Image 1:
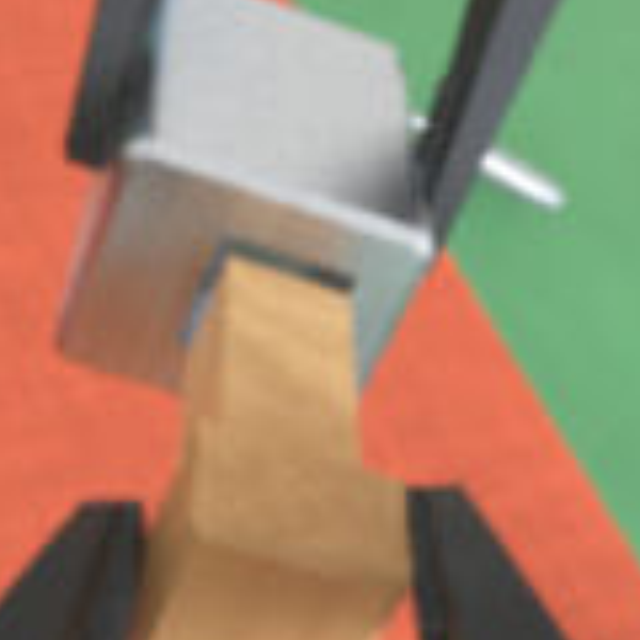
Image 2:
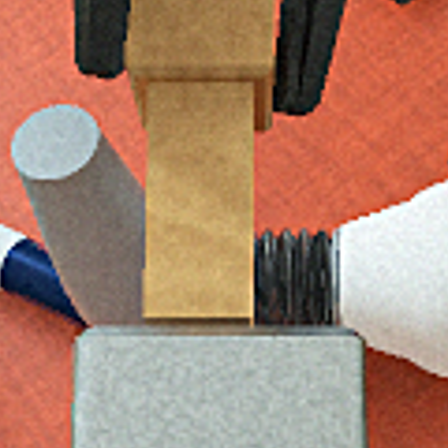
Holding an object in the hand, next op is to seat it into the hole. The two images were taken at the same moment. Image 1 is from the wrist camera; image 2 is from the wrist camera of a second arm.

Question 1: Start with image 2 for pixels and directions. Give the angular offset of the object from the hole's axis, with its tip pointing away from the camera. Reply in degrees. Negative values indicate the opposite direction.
0
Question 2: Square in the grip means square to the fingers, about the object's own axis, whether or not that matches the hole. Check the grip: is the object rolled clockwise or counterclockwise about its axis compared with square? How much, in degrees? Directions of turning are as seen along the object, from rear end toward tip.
clockwise, 24 deg
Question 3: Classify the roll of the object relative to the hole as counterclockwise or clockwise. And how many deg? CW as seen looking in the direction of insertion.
0 deg
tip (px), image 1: x=266, y=326
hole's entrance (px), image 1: x=265, y=312
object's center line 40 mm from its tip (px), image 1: x=263, y=595
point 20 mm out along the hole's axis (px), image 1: x=264, y=427
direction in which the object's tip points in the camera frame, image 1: [-0.02, -0.56, 0.83]
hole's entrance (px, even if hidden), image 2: x=202, y=350
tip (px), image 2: x=201, y=330
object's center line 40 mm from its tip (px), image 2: x=204, y=40
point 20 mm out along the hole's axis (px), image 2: x=203, y=201
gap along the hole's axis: 2.7 mm
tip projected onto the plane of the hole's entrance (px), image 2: x=201, y=350
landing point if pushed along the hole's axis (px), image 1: x=267, y=312
